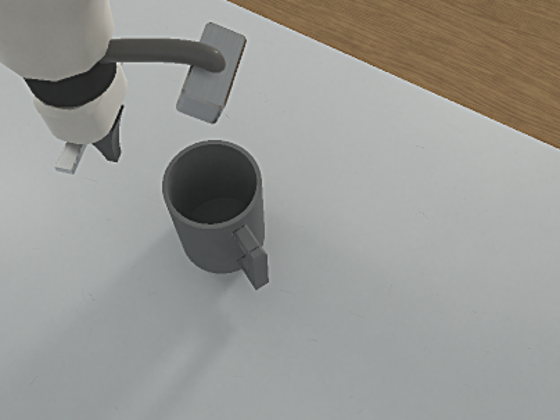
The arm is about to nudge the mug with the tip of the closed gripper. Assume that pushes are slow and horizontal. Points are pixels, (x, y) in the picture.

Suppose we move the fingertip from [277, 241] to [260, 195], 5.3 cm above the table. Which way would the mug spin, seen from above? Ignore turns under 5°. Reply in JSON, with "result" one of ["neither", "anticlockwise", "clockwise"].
{"result": "anticlockwise"}
